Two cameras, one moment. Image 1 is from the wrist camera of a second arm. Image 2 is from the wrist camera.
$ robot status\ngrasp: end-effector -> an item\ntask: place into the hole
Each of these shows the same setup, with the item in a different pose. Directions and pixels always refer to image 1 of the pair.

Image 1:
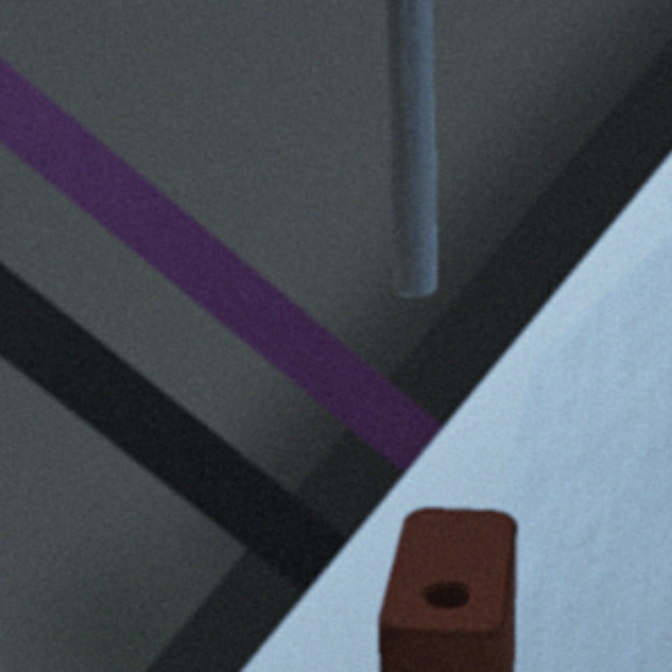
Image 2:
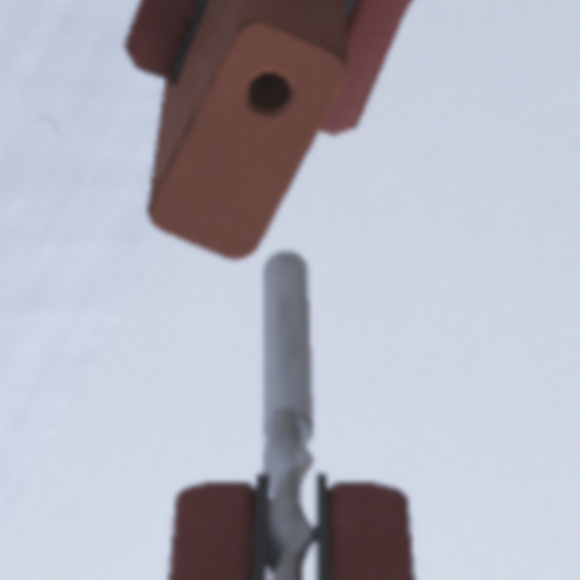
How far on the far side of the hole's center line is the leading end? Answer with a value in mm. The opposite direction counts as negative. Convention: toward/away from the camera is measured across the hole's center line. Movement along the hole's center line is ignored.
3.4

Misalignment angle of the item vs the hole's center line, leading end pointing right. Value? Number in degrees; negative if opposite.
1

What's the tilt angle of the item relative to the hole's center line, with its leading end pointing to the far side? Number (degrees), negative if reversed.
0

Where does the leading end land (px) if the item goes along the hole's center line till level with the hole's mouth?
[419, 578]

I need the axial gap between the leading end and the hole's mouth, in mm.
32.8

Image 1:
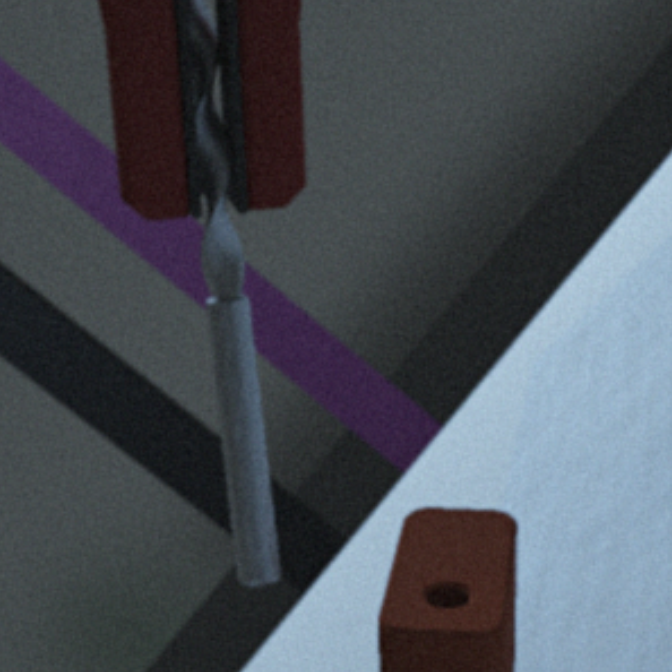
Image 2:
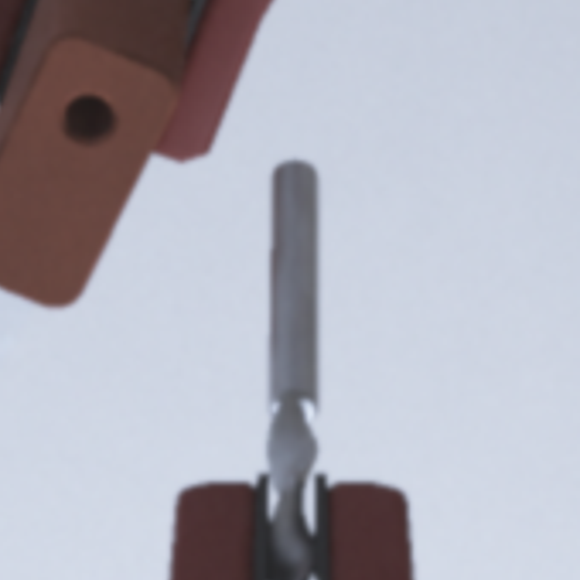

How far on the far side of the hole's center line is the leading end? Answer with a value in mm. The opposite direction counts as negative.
-1.2

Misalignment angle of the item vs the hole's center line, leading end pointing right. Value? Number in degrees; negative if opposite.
4

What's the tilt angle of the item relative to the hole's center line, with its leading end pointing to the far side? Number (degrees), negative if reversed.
-16

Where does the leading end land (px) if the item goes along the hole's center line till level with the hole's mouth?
[261, 608]

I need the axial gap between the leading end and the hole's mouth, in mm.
3.2

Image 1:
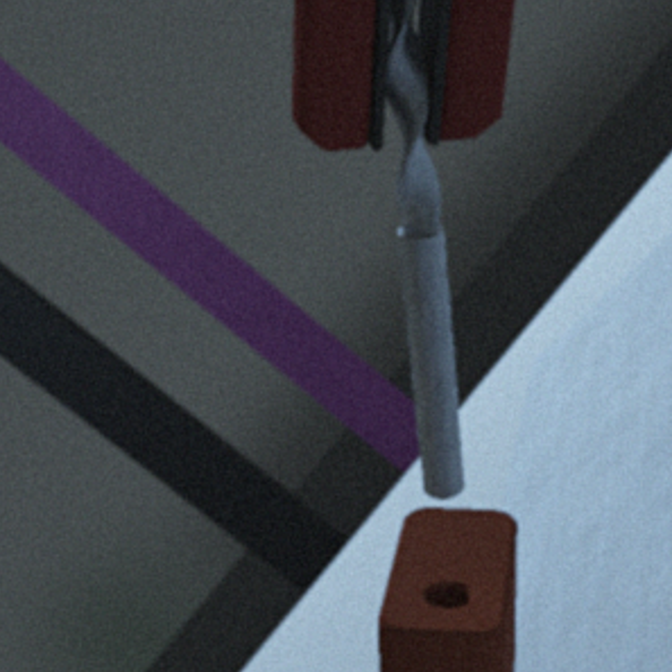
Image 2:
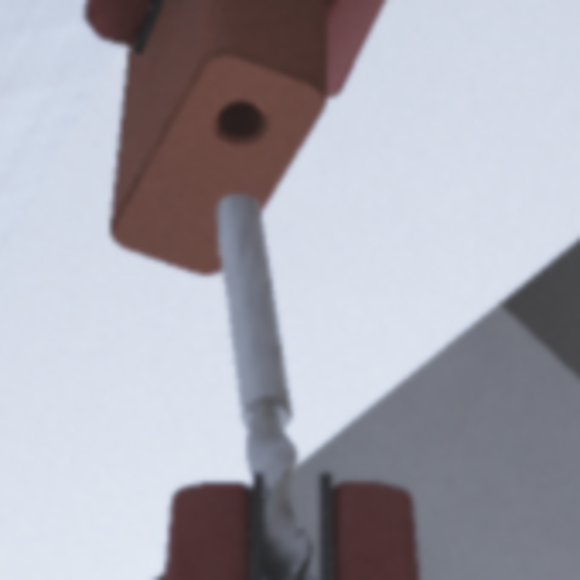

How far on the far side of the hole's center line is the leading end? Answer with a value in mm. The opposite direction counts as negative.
1.0

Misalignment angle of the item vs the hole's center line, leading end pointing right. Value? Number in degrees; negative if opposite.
4

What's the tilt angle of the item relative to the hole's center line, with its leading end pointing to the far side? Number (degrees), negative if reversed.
6

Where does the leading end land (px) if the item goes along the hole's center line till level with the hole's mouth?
[444, 589]

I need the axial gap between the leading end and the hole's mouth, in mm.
11.8

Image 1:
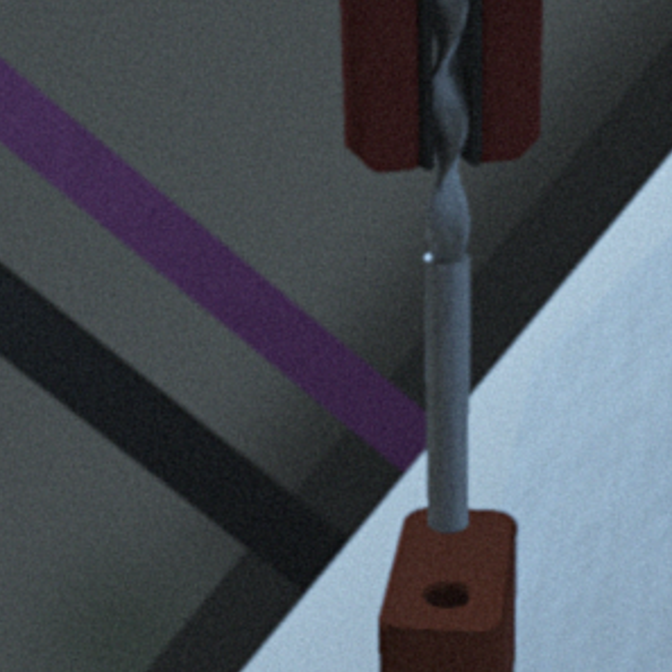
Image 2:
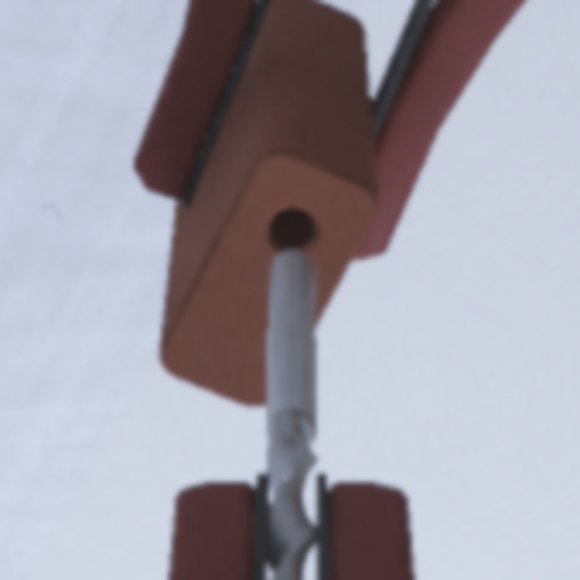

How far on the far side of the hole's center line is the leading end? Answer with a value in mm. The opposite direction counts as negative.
0.0

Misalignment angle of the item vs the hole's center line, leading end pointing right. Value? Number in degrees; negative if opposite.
0

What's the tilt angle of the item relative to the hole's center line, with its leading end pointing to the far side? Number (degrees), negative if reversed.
0

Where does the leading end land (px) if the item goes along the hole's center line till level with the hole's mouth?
[448, 594]

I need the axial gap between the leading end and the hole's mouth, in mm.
8.2

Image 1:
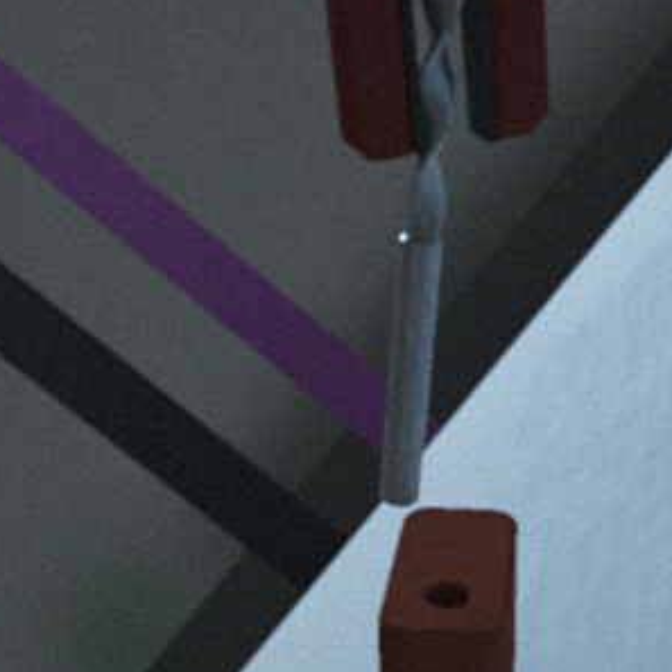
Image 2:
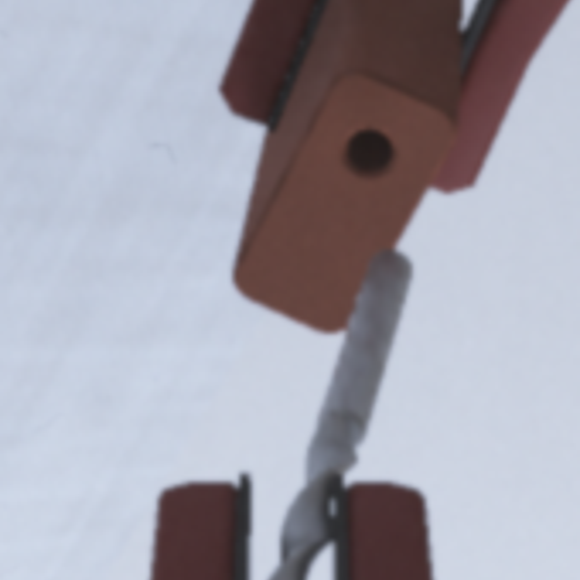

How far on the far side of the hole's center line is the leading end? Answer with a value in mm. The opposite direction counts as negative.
7.0

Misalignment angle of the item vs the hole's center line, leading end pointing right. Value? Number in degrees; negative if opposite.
-5

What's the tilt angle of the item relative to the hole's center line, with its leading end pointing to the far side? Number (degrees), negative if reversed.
-2

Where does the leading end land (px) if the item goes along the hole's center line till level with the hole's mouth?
[399, 562]

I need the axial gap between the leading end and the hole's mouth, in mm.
7.6

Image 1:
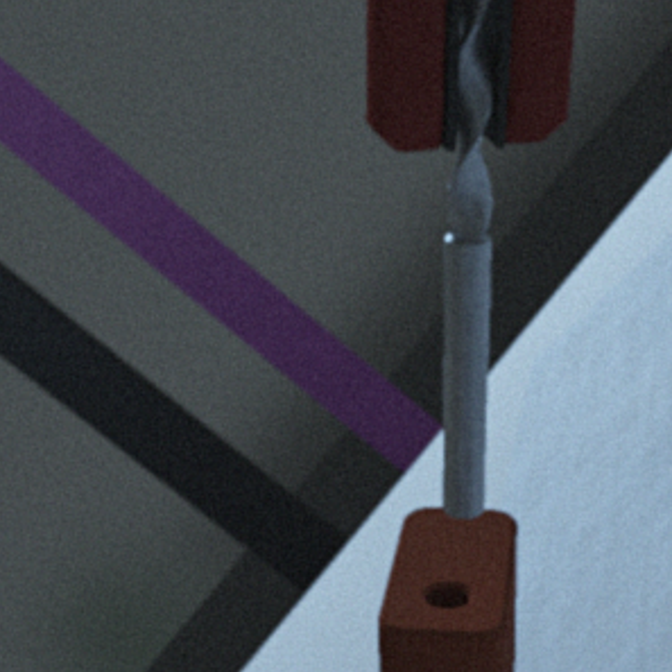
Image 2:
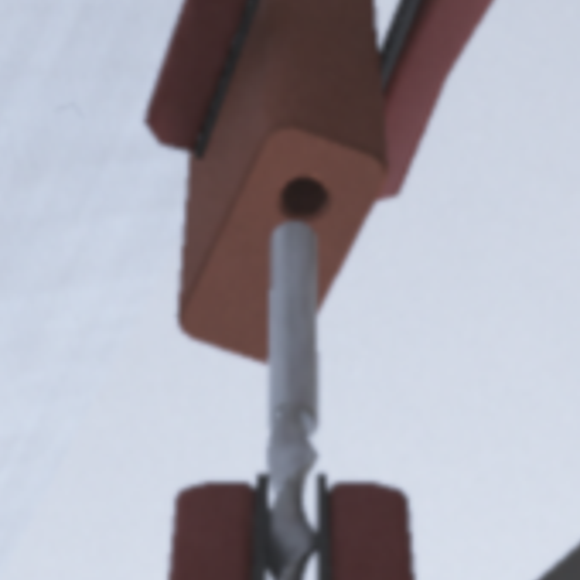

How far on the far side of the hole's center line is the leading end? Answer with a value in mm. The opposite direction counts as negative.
-1.8

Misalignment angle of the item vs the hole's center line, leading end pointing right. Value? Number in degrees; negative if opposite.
-1

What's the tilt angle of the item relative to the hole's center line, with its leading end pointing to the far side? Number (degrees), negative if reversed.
1

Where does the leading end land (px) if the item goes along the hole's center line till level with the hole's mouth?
[463, 603]

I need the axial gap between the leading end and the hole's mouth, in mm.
10.8
